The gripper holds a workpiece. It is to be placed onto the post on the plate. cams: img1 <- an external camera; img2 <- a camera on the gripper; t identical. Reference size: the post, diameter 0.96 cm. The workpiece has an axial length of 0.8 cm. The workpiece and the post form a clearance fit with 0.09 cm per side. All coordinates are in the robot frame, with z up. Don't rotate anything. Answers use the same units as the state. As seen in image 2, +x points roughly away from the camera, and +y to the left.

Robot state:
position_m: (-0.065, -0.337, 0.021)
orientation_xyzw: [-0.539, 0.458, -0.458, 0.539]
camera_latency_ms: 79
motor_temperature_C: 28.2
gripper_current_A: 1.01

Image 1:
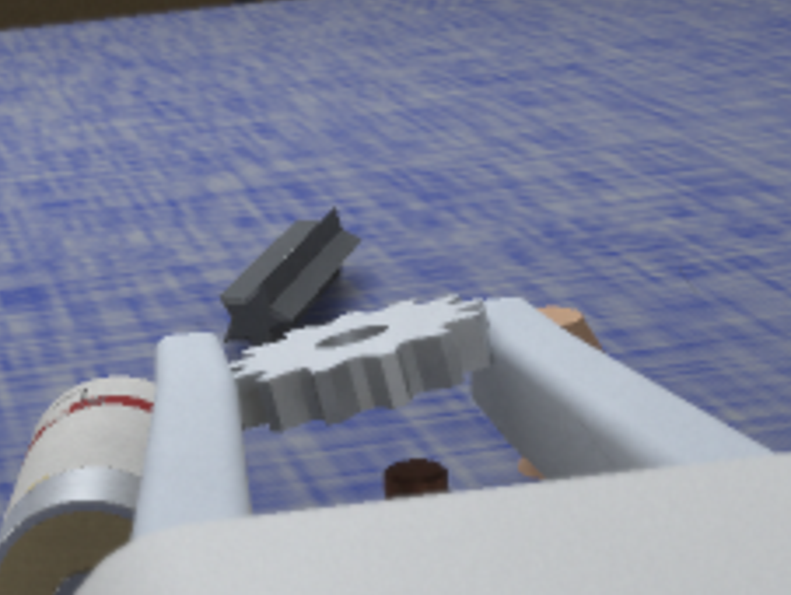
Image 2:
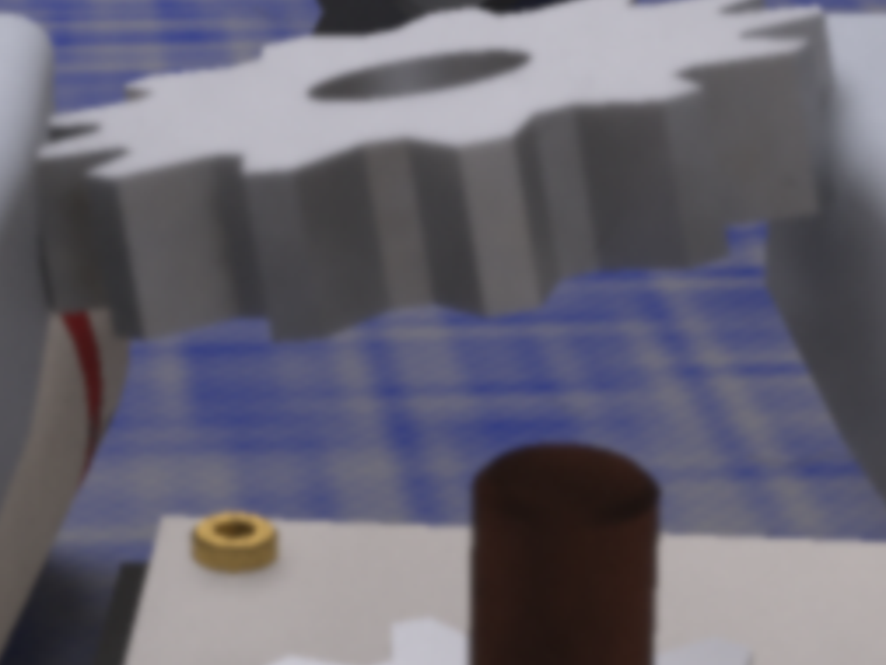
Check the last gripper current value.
1.01 A
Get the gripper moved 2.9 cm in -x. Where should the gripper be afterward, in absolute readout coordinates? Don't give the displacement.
(-0.094, -0.337, 0.021)
